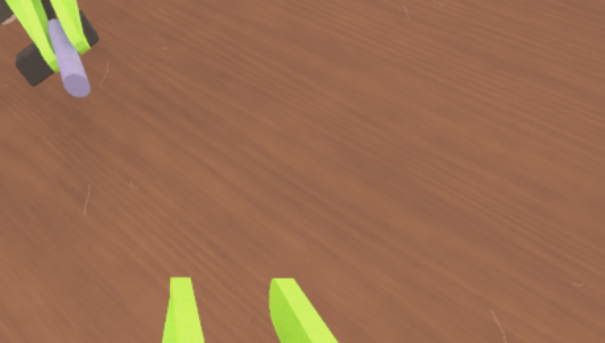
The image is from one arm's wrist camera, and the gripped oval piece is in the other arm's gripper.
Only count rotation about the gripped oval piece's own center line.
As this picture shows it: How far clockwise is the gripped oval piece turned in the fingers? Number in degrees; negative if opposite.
-13
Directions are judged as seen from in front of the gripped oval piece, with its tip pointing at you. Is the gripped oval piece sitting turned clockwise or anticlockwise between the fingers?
anticlockwise
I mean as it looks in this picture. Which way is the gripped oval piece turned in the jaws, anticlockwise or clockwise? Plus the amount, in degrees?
13 degrees anticlockwise
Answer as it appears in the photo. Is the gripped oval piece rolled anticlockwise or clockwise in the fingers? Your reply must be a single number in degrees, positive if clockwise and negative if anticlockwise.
-13
